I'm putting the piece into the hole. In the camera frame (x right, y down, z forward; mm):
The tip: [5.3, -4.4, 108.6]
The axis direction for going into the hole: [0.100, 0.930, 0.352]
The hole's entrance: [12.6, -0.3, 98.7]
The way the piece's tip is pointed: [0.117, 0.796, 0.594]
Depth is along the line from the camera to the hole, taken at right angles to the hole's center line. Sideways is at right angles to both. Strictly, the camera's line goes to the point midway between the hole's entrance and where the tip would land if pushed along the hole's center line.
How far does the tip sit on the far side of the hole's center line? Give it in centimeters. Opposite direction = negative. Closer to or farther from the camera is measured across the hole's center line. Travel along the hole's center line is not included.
1.03

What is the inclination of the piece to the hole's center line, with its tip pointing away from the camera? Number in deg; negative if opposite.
15.9

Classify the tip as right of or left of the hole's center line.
Left
